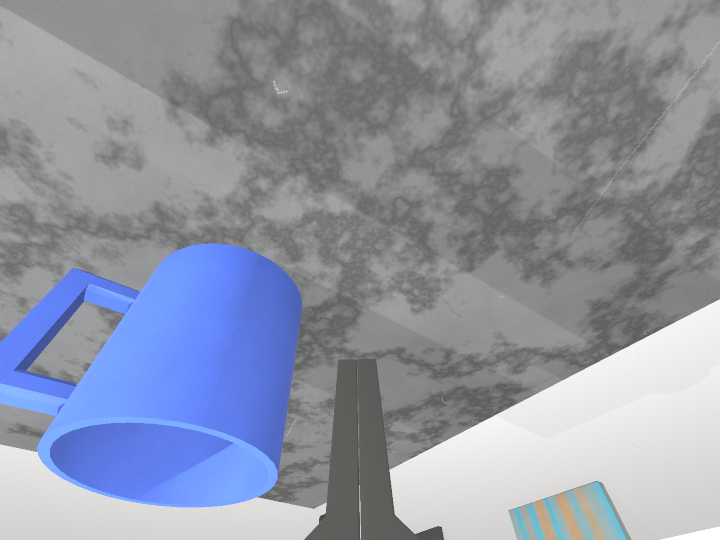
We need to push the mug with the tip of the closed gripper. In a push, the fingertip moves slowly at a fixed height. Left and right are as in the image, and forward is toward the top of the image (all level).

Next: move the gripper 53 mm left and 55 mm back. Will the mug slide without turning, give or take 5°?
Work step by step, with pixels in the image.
The push goes from (357, 367) to (243, 438).
In the image, it goes mostly left.
The center of mass is at (197, 352). Projected to the push's height, it's at (173, 410).
The push's line passes below the center of mass.
Pushing left, below the center of mass, turns it clockwise.
Answer: No.

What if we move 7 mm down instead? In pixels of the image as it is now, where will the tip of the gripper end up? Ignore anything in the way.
(356, 351)

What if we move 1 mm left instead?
(354, 367)
